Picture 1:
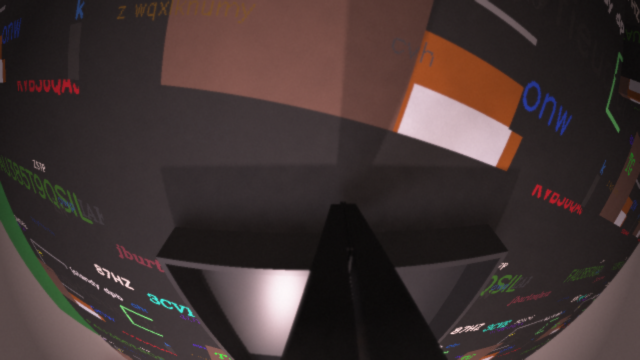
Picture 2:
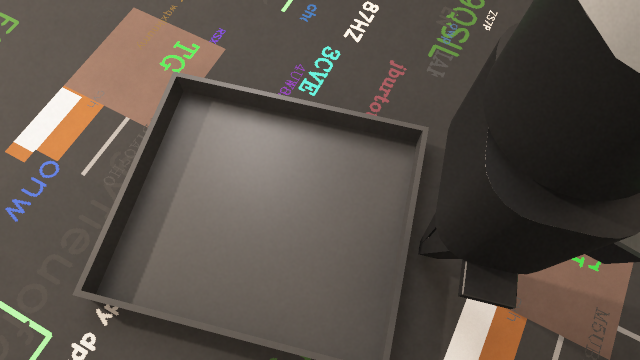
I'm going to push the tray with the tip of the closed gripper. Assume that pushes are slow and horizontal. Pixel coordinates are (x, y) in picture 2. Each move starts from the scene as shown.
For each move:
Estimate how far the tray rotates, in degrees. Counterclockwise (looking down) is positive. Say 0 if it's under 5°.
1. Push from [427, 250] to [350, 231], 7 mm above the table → 0
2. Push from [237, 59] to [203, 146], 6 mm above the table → 15
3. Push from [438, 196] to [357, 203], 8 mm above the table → 0
